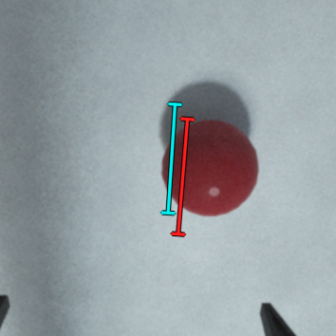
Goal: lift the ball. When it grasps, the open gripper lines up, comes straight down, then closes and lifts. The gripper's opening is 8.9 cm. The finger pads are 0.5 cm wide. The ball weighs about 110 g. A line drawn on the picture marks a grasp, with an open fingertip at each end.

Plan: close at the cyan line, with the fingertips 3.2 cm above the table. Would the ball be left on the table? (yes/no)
yes
